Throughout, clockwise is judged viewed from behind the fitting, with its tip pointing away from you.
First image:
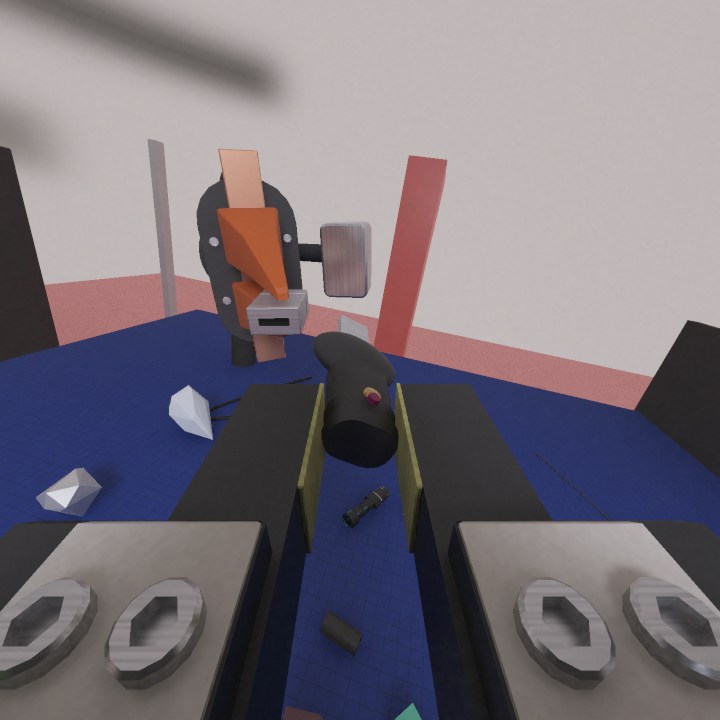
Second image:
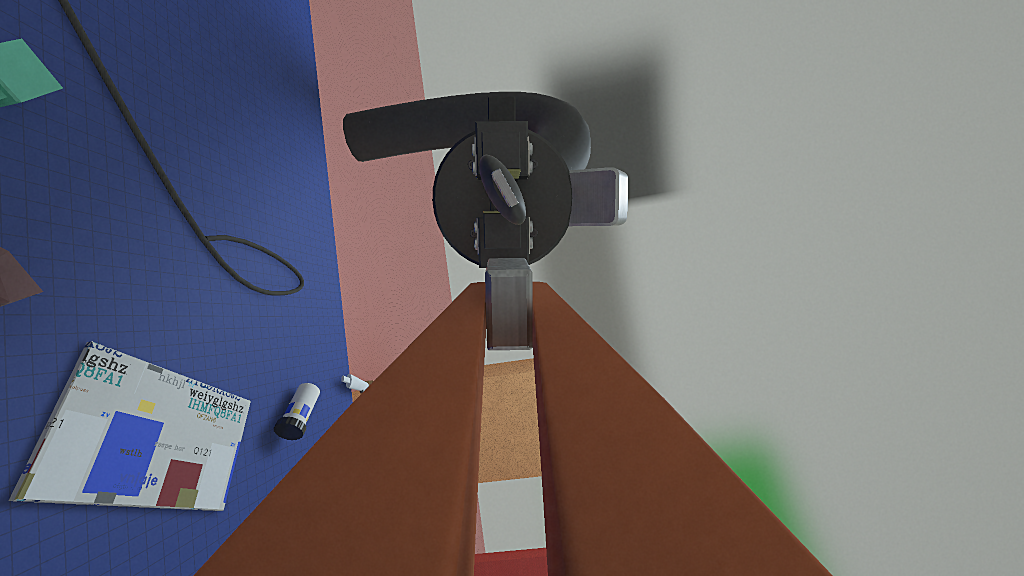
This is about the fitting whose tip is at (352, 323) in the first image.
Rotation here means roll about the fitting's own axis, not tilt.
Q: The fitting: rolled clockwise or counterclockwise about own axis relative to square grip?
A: Clockwise

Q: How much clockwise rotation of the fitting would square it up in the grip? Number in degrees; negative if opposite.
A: -29

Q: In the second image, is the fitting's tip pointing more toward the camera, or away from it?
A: Toward
